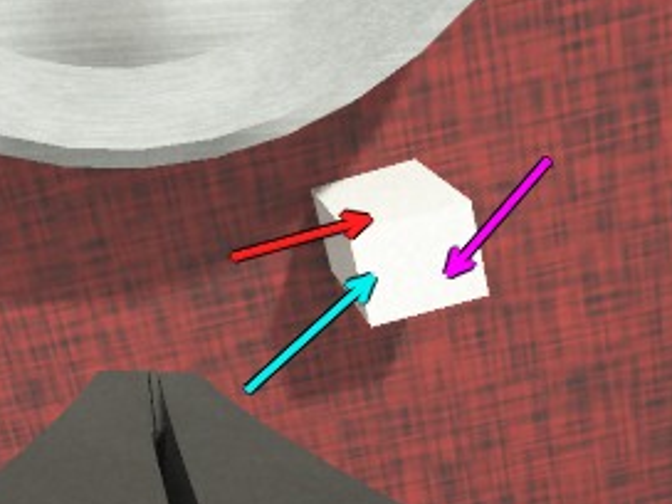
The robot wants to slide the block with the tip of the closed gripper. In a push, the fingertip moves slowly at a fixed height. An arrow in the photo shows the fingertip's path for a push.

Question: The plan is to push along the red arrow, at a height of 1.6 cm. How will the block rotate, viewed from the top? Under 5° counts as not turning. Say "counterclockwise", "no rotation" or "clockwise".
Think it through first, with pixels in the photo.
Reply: The push goes from (234, 256) to (366, 219).
In the photo, it goes mostly right.
The center of mass is at (394, 238). Projected to the push's height, it's at (398, 242).
The push's line passes above the center of mass.
Pushing right, above the center of mass, turns it clockwise.
Answer: clockwise
